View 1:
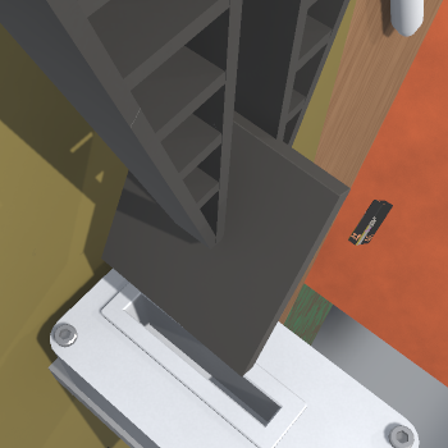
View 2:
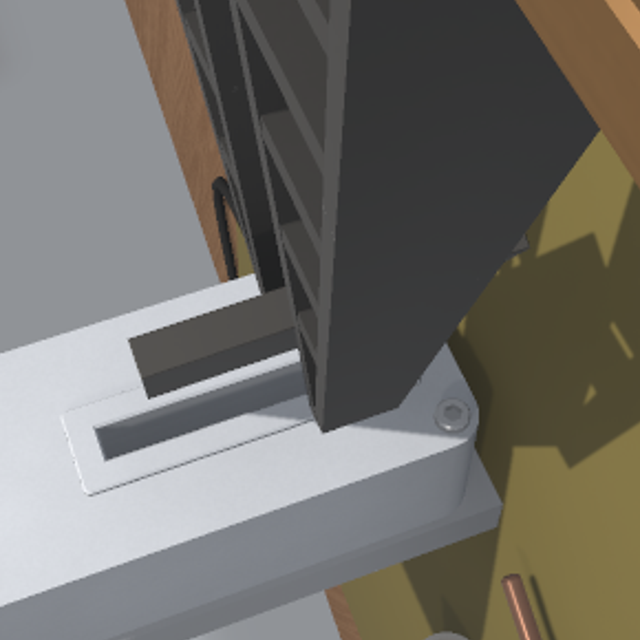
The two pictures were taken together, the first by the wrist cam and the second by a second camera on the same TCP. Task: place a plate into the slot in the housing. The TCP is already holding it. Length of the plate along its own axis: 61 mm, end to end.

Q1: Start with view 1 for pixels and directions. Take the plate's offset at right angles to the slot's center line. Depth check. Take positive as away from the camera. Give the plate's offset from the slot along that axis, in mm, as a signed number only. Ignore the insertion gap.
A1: +8
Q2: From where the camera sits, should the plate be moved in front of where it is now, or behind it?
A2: in front
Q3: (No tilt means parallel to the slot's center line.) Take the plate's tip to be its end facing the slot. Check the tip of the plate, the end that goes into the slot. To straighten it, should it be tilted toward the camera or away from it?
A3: Away from it
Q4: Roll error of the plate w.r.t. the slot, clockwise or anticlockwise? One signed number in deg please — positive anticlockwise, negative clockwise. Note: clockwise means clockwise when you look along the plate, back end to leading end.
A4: 0
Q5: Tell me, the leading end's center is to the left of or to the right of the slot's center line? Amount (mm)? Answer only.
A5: 5 mm left
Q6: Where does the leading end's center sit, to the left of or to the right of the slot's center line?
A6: Left
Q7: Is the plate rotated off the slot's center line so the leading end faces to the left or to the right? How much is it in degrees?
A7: 24° left
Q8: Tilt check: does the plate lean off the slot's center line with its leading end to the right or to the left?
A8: Left
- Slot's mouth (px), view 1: (199, 355)
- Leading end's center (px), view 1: (174, 311)
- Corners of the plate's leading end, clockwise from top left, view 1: (100, 258), (113, 251), (252, 367), (241, 377)
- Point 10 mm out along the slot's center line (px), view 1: (197, 342)
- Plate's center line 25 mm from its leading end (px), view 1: (202, 244)
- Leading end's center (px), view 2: (286, 336)
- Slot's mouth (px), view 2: (242, 396)
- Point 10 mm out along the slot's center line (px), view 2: (238, 367)
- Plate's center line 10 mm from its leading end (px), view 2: (292, 330)
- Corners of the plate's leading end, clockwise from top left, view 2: (138, 370), (420, 275), (430, 303), (148, 399)
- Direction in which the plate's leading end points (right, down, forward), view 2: [-0.13, 0.05, 0.99]
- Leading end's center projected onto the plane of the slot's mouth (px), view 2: (289, 385)
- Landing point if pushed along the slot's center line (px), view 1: (179, 334)
